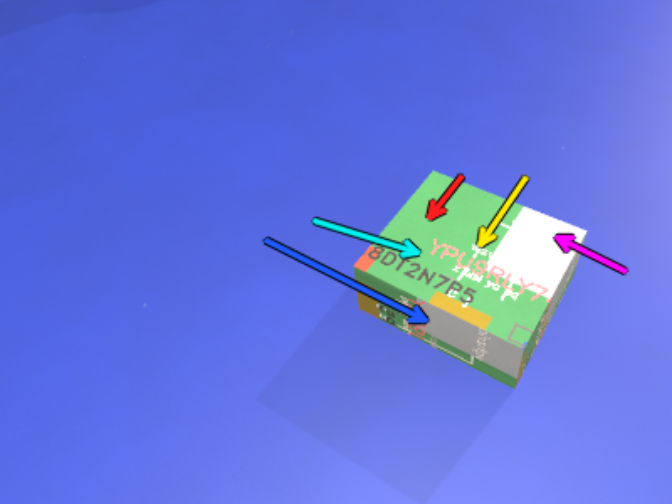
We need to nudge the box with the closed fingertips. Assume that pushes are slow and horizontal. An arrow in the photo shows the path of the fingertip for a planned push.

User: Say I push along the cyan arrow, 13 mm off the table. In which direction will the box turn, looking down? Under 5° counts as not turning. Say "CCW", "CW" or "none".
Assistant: none
